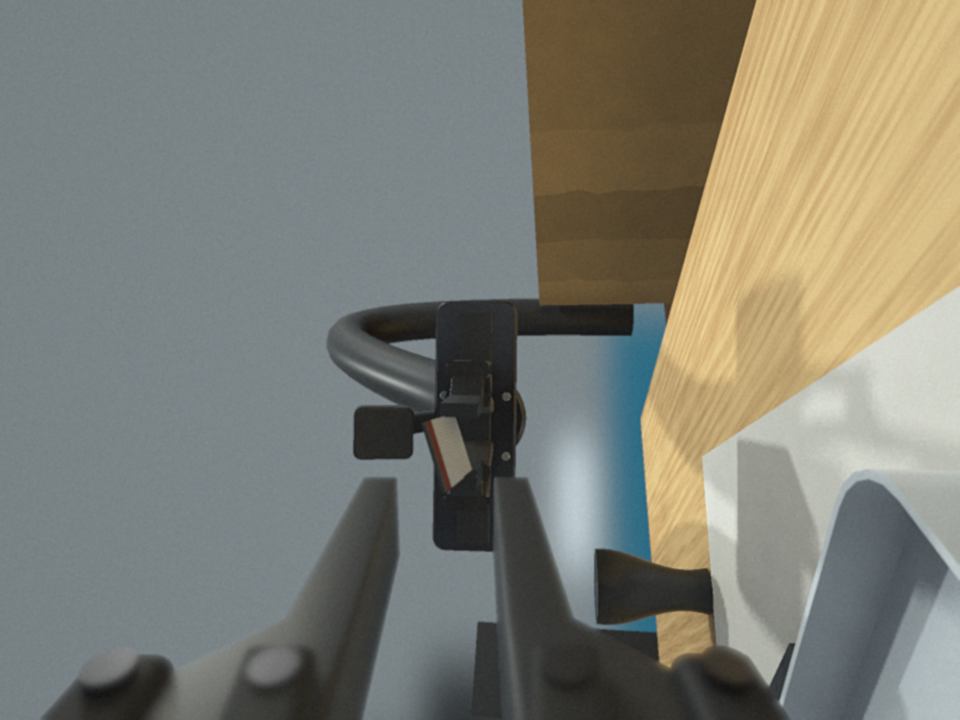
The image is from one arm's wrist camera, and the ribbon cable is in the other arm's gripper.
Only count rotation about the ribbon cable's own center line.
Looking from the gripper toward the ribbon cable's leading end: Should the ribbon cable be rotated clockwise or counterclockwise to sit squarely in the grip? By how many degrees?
19 degrees counterclockwise
